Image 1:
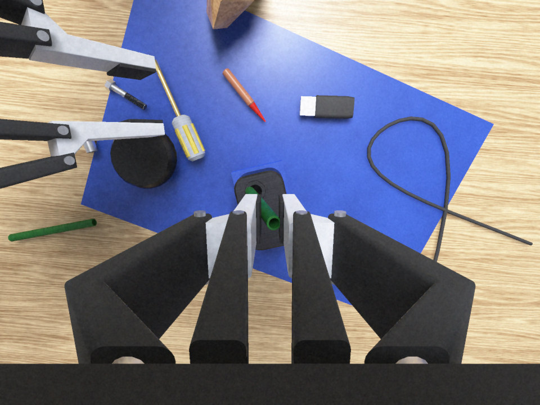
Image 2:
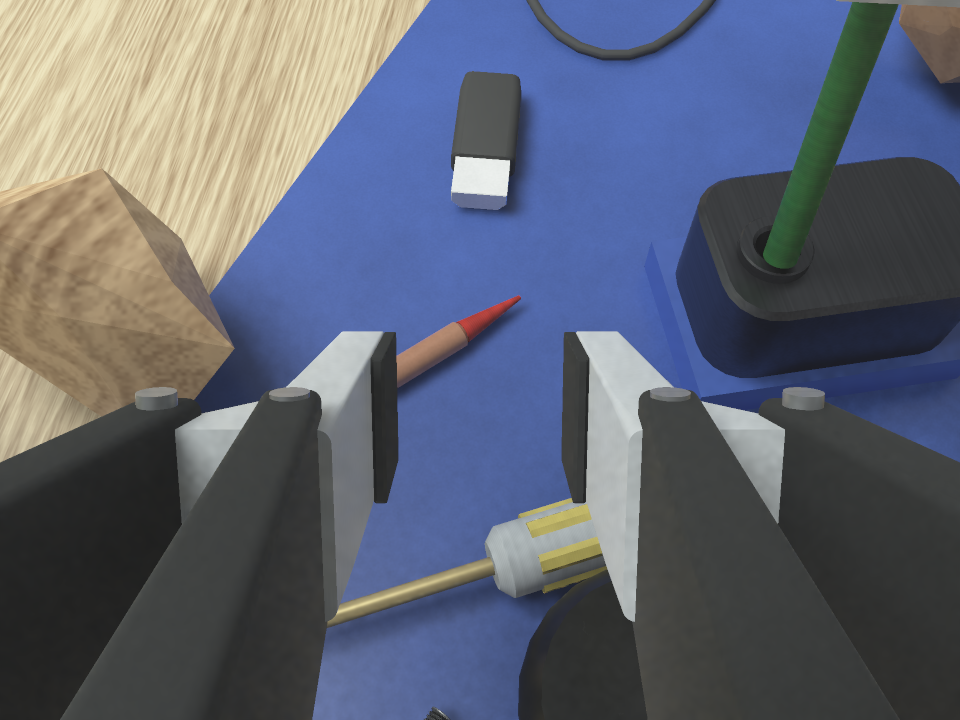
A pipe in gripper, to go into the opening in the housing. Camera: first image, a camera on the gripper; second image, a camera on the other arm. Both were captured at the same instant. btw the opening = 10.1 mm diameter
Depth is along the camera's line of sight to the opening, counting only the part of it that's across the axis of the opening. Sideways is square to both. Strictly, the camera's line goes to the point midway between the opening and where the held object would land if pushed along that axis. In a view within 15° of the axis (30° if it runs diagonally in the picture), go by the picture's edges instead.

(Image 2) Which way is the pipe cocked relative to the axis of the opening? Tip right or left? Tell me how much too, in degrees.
5° right
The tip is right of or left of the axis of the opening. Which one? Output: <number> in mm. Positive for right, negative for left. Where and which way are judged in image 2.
1.9
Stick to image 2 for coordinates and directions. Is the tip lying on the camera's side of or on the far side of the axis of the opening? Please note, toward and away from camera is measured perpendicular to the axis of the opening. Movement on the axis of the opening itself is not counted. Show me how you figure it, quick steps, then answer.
Tip at x=780, y=257, opening at x=777, y=244
Gap along the axis ≈ 1.0 mm
Pushed straight in, it lands at x=778, y=259
Its miss has a component of 13.2 px towards the camera
Scale that way ≈ 3.24 px/mm
Offset = 13.2 / 3.24 = 4.1 mm
Answer: camera's side
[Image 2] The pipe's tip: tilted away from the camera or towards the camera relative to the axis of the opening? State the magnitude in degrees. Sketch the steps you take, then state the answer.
Tip at x=780, y=257
50 mm back along its center line: x=849, y=71
If it were straight, that would be at x=856, y=105
The difference has a component of 34.9 px away from the camera
At about 3.56 px/mm, that's 34.9 / 3.56 = 9.8 mm
Its tail end leans asin(9.8 / 50) = 11° that way, so its tip points towards the camera
Answer: 11° towards
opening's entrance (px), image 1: x=255, y=191
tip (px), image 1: x=249, y=191
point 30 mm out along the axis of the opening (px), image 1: x=253, y=198
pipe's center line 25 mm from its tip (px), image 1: x=254, y=197
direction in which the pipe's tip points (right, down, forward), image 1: [-0.21, -0.22, 0.95]
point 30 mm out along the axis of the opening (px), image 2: x=818, y=161
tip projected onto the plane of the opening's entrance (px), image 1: x=250, y=191
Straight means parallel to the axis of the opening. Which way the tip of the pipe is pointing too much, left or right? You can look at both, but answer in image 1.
It points too much to the left.
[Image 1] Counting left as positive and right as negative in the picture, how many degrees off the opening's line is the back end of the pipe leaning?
-12°
